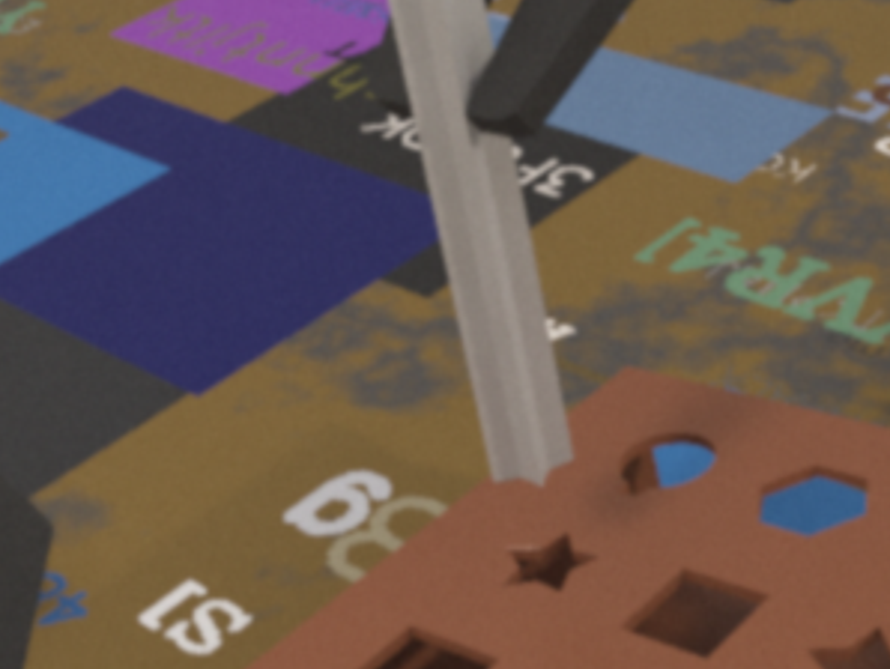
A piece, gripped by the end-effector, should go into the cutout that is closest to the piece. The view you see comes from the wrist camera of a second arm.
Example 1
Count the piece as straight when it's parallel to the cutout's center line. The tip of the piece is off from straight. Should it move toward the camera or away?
toward
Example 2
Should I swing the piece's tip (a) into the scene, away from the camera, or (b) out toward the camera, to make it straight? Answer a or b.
b
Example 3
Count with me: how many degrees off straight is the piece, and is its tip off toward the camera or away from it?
1.8 degrees, away from the camera.
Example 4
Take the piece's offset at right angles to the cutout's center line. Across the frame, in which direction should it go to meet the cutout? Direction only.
left
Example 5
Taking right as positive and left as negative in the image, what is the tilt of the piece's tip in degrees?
-1.7°
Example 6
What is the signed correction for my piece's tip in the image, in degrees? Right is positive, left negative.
1.7°
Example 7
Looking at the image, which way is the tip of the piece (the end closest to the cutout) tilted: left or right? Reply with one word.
left
